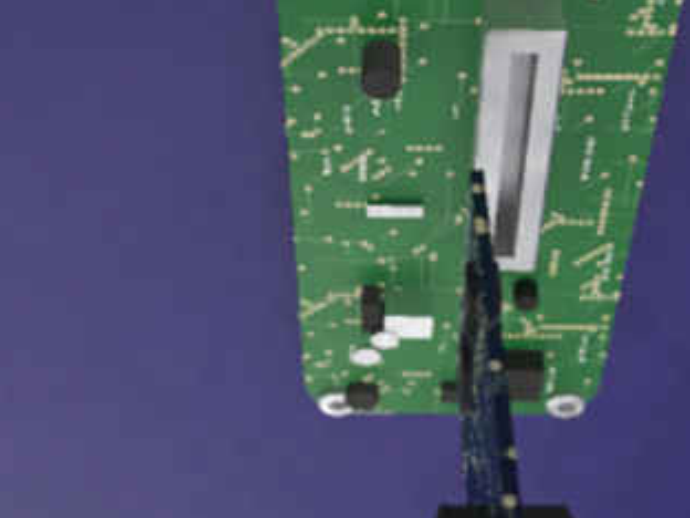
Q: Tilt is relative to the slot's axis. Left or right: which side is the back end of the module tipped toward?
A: Right
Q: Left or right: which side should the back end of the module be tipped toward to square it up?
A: Left
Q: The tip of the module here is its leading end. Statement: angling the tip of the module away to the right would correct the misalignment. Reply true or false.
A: true
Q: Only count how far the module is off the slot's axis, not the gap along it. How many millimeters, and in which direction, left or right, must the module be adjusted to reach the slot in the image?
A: 7 mm, right
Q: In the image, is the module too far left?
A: Yes
